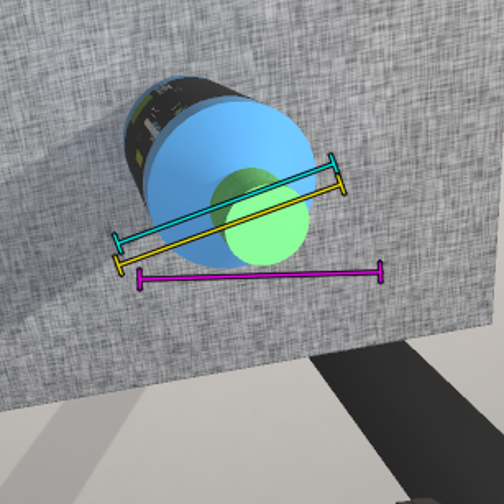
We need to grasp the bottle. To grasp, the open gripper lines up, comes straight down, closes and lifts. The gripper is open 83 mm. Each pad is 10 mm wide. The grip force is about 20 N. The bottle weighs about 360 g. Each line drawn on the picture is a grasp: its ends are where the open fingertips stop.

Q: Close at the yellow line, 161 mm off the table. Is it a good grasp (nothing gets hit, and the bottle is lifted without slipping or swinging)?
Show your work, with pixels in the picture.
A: Open fingertips: (118, 265) and (340, 184)
Way in: clear.
The fingers overlap it by 18 mm from their tips.
Width at the pads: 28 mm
Once gripped, the pads press on it head-on.
Weight: about 360 g
Center of mass: (206, 163), 2 mm horizontally from the middle of where it's gripped
The pads can hold that.
Answer: Yes
